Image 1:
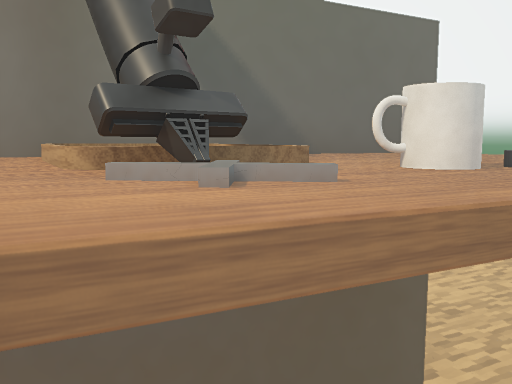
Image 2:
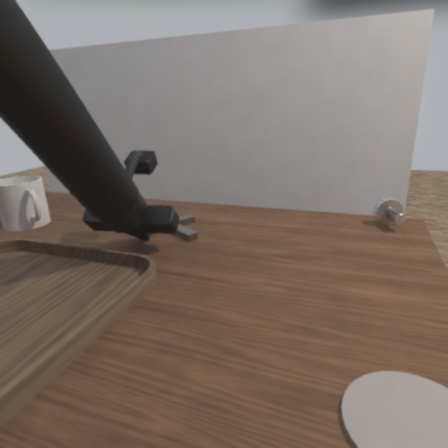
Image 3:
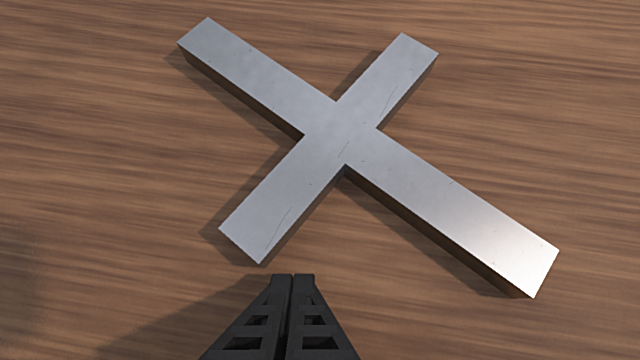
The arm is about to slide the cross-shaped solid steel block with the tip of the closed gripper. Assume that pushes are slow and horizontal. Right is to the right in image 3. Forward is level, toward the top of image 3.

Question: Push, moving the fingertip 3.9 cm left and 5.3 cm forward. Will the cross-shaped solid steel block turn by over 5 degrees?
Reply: Yes.
